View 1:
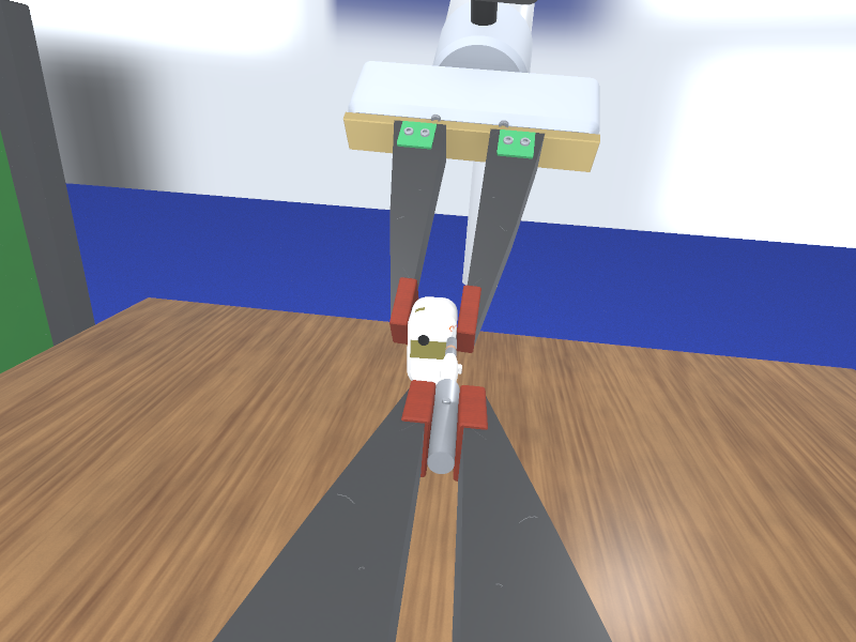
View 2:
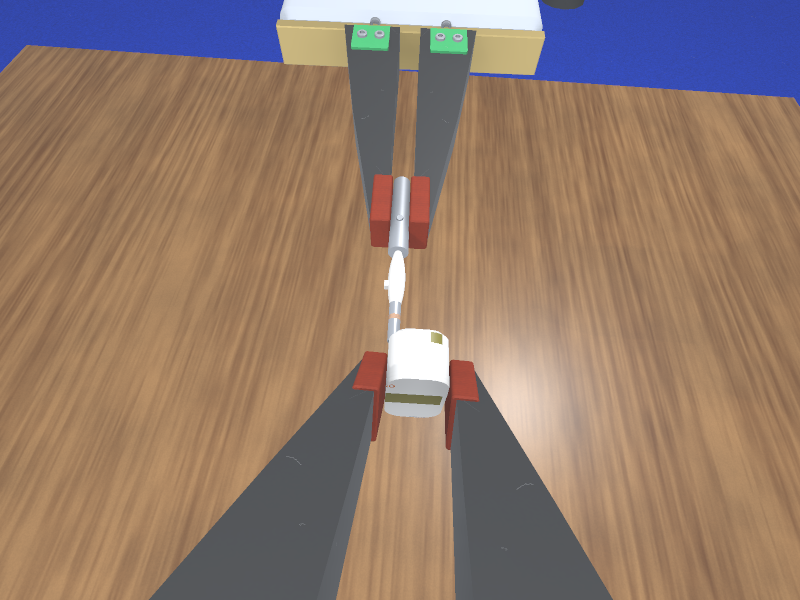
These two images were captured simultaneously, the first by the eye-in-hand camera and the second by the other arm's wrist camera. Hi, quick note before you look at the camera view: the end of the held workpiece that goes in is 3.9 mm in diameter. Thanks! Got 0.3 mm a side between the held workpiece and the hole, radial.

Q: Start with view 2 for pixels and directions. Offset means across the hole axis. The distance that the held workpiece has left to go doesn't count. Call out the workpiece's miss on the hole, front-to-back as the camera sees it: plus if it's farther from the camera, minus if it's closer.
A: -1.0 mm

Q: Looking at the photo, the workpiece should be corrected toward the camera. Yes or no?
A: No

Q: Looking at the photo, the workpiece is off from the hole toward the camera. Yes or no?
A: Yes

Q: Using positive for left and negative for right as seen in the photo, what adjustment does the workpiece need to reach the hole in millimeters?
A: -10.7 mm

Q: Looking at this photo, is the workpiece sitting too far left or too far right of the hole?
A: It's sitting too far left.

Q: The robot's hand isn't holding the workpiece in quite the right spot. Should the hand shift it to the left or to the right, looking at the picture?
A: It should shift it to the right.
